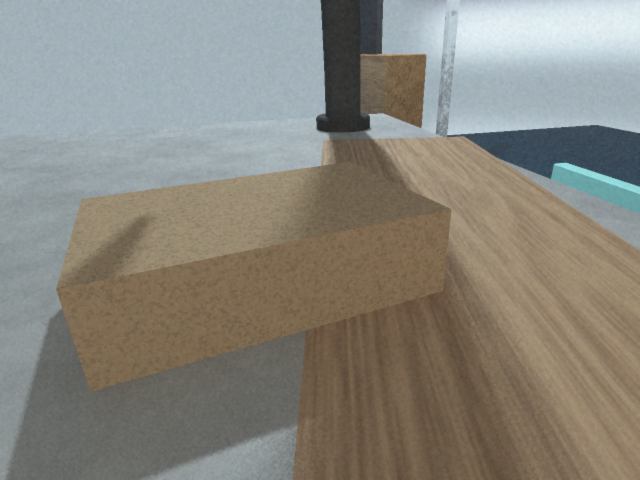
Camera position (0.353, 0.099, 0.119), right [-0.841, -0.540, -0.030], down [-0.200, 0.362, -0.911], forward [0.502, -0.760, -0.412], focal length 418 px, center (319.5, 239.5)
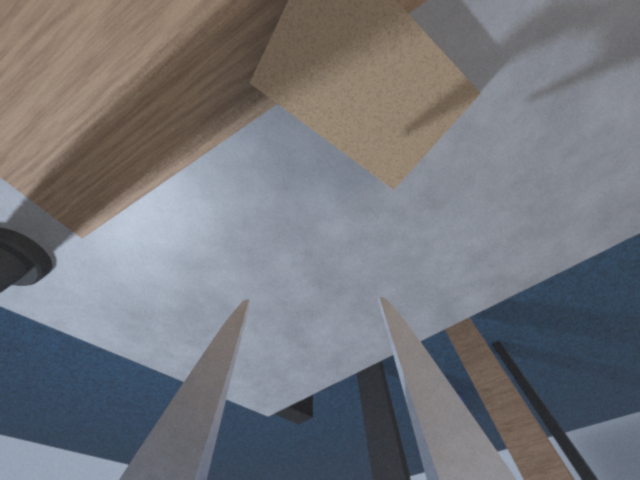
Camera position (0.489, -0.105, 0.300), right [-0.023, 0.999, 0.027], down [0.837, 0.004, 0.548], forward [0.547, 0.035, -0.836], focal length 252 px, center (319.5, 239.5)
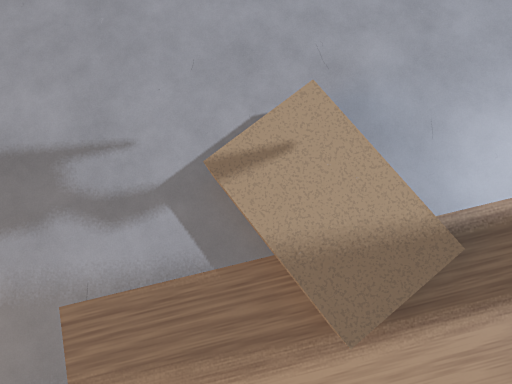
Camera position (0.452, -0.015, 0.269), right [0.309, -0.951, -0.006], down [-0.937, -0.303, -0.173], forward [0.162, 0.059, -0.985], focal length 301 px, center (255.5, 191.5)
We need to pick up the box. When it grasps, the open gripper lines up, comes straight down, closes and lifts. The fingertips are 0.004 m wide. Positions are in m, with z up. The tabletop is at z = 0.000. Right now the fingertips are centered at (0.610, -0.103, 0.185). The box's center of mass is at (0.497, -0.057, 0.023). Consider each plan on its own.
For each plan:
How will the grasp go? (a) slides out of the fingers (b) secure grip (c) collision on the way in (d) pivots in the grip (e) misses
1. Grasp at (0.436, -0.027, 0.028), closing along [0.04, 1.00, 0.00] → c
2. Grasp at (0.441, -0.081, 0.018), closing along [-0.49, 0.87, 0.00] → c
